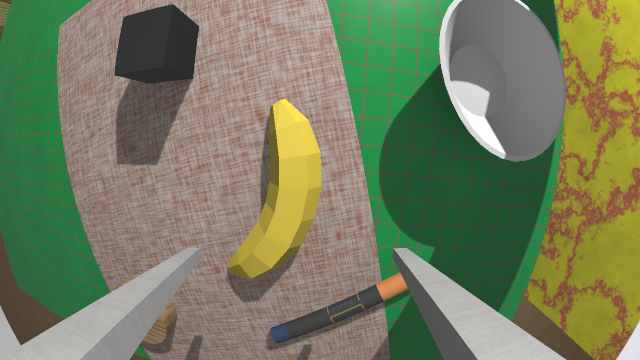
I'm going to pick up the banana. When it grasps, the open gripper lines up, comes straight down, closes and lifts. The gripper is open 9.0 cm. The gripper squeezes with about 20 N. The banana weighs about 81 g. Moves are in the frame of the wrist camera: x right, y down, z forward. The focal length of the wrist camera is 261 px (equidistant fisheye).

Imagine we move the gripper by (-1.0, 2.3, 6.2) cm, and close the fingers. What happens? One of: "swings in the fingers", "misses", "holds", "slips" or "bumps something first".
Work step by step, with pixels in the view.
Open fingertips: (227, 258) and (352, 260)
Their height above the table: 2.0 cm
Way in: clear.
The fingers overlap it by 0.9 cm from their tips.
They meet a corner or a slope.
That's too steep for friction to hold.
Answer: slips
